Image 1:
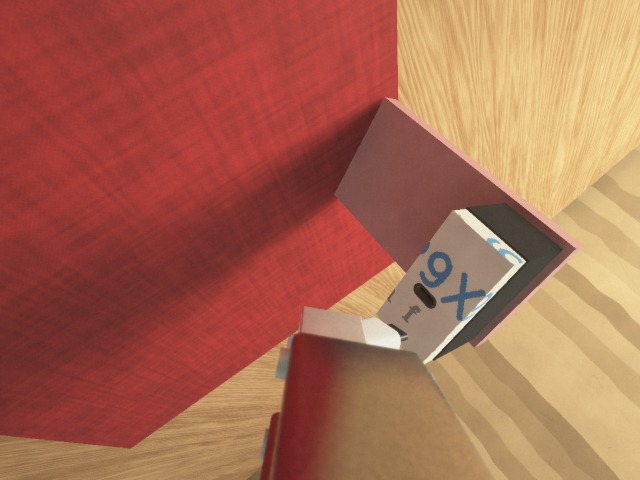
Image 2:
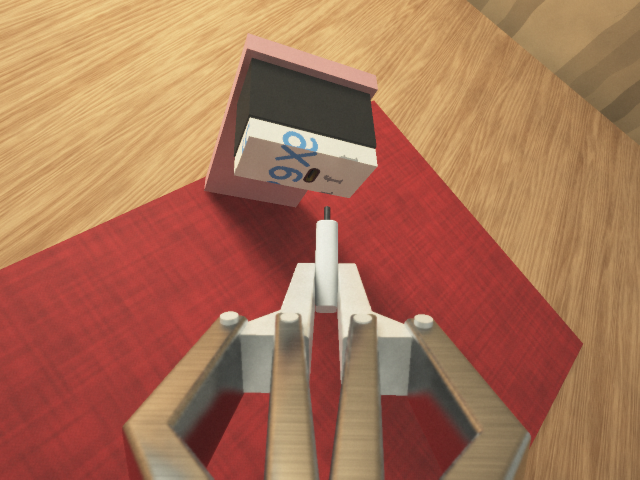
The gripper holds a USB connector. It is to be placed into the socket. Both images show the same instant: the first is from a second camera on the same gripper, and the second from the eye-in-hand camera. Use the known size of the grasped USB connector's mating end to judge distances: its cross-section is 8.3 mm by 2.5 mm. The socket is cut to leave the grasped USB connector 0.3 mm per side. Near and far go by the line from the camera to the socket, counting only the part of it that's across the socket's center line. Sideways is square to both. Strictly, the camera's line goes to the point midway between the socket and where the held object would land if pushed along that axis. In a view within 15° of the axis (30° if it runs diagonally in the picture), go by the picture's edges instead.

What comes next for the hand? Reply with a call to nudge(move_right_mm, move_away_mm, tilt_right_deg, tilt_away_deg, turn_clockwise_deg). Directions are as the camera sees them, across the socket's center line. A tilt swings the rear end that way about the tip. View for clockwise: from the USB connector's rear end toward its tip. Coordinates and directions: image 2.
nudge(-5.8, 5.8, 3, -5, 24)
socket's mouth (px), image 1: (424, 295)
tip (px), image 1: (398, 331)
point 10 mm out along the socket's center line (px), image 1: (408, 301)
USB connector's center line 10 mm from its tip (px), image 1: (377, 337)
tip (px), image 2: (327, 210)
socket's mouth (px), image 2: (311, 175)
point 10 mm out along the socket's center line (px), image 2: (312, 195)
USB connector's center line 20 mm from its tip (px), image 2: (326, 258)
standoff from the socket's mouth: 21 mm
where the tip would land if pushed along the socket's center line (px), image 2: (324, 166)
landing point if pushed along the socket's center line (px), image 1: (434, 316)
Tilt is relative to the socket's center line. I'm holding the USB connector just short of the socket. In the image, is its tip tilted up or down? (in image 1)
Down
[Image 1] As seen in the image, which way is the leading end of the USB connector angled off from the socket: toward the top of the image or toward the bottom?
bottom
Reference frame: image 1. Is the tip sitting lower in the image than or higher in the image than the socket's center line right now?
lower
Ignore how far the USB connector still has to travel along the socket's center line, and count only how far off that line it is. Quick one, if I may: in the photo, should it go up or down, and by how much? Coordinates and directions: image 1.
Up, 8 mm
